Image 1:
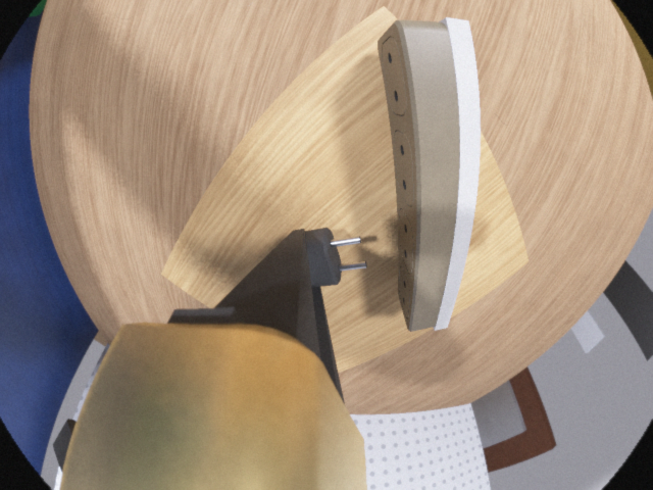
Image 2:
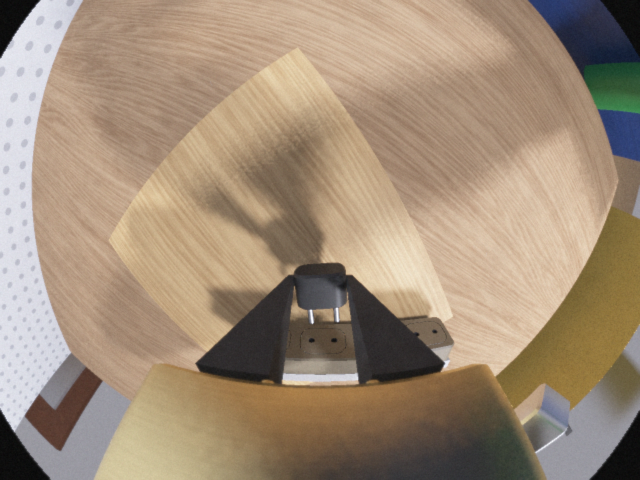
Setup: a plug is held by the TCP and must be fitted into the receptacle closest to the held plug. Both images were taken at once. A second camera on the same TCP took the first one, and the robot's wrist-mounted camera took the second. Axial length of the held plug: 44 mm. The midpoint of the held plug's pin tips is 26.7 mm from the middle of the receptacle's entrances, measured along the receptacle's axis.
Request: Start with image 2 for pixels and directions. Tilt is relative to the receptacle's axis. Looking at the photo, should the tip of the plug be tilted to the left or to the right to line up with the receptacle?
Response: To the left.
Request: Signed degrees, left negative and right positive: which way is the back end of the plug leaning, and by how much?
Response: -5°
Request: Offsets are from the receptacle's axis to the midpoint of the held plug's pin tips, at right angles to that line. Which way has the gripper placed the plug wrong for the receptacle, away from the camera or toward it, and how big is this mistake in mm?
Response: Toward the camera, 4.6 mm.
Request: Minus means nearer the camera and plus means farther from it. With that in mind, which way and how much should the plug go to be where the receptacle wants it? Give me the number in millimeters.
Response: +4.6 mm
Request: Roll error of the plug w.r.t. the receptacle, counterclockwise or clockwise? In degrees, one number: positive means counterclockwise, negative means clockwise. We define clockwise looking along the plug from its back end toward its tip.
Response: 0
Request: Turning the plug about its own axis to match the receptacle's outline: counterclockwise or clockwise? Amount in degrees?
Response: 0°
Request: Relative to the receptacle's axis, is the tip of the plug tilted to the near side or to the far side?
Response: near side
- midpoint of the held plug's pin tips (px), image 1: [363, 252]
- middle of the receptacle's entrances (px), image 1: [405, 241]
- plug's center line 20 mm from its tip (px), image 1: [331, 256]
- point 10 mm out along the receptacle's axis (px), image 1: [390, 244]
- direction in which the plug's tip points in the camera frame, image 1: [0.95, -0.15, -0.26]
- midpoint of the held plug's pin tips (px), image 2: [324, 321]
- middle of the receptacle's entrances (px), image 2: [323, 340]
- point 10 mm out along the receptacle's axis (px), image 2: [323, 332]
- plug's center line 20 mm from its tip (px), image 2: [322, 299]
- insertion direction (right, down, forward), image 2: [0.00, 0.94, 0.35]
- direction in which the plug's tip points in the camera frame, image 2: [0.08, 0.97, 0.23]
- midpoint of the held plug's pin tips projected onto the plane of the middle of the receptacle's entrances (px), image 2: [323, 344]
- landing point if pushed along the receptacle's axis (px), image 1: [407, 244]
